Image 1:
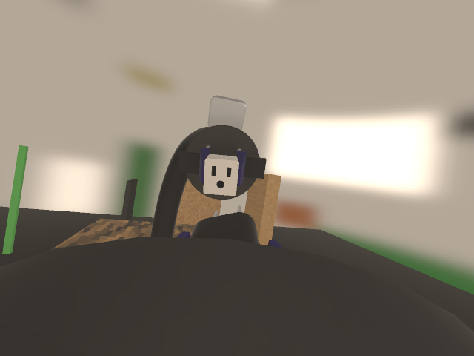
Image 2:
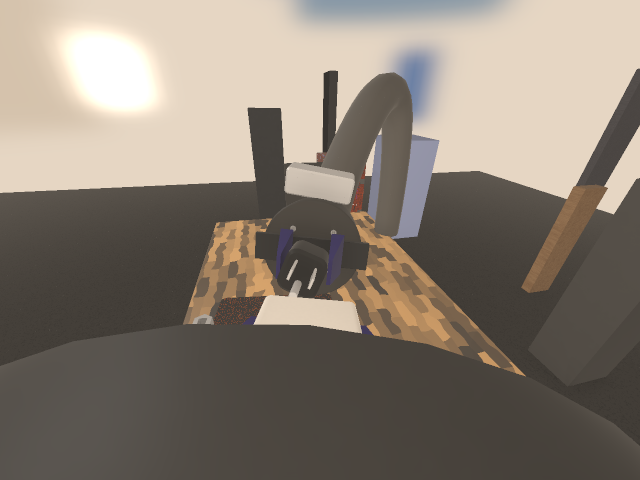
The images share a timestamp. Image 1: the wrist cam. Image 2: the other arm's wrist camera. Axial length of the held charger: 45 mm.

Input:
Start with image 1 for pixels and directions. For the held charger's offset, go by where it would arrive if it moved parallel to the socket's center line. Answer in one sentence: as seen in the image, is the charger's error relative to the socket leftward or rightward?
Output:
Its error is rightward.
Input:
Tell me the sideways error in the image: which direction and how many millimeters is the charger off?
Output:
Right, 7.7 mm
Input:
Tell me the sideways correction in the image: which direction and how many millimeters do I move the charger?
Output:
Left, 7.7 mm
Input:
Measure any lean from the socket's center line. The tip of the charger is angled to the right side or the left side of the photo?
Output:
It is angled to the right side.
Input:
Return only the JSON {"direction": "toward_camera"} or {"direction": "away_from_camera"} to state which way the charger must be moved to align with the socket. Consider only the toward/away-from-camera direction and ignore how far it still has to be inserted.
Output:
{"direction": "toward_camera"}
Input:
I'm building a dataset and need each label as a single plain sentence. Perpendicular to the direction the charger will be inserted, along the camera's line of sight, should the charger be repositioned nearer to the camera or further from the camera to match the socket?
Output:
It should be repositioned nearer to the camera.
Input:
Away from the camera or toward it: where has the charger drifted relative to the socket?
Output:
Away from it
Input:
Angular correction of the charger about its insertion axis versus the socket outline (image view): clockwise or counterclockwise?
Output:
clockwise
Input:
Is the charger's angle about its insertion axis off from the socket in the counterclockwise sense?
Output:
Yes.
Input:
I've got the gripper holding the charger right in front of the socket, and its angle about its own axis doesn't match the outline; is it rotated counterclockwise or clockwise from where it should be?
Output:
It's rotated 19° counterclockwise from where it should be.
